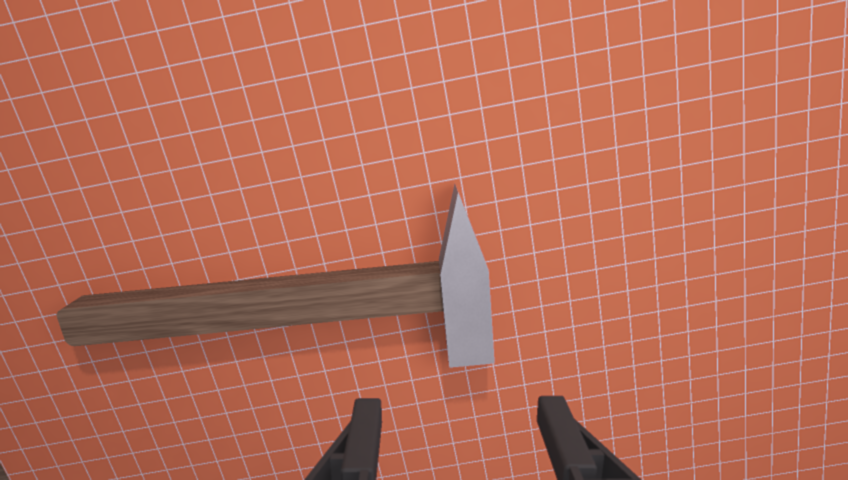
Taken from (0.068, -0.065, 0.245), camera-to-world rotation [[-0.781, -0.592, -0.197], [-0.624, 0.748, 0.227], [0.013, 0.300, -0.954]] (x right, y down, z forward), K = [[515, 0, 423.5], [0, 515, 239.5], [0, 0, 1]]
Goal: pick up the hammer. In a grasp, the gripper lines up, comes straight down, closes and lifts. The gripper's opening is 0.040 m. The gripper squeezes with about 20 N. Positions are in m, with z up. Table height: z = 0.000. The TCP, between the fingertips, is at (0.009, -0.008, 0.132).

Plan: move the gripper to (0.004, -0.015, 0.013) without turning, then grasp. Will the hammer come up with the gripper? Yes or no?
Yes
